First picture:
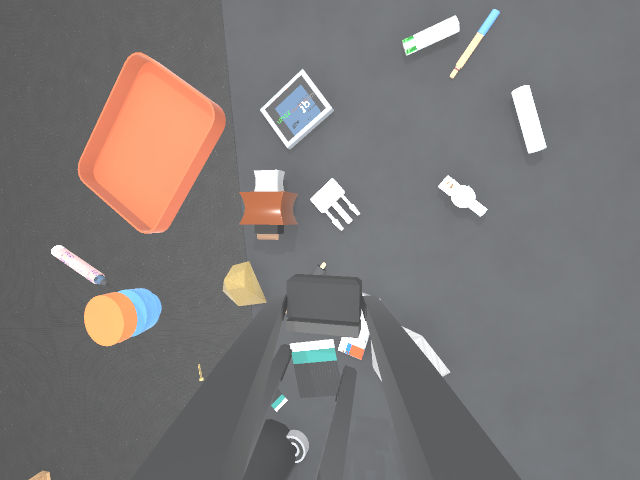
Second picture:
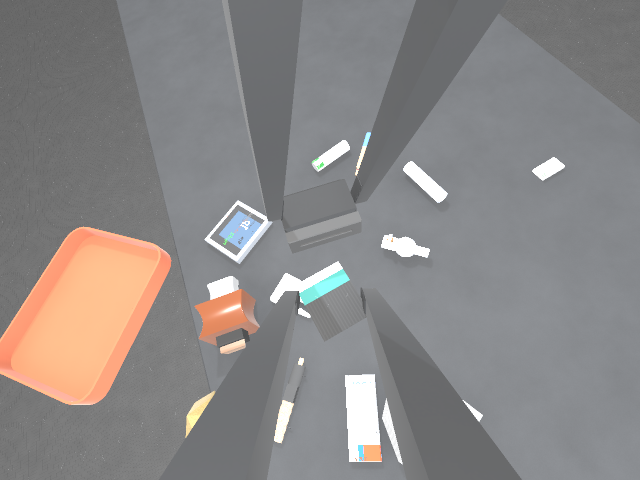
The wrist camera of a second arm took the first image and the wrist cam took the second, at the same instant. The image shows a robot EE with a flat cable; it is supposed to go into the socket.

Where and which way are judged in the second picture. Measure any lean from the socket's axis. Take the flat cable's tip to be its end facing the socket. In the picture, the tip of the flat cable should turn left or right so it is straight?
right
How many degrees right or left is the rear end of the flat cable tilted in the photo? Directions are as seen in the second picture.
12° right.
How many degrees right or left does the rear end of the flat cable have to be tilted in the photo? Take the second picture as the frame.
12° left.
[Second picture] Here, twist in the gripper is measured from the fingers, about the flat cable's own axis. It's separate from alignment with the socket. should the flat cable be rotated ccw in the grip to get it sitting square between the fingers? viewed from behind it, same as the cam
no
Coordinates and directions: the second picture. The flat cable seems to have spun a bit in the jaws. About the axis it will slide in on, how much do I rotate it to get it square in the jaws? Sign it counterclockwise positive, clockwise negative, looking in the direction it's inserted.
-6°
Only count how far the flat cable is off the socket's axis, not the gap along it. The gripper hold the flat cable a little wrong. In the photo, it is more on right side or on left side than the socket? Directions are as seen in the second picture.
Left side
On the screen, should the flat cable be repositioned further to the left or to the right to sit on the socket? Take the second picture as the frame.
It should be repositioned further to the right.
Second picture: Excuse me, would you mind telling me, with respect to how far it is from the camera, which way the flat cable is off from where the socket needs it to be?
Too far from the camera
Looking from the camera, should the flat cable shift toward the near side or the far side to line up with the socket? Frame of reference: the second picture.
Near side
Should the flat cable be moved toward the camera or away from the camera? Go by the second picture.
toward the camera
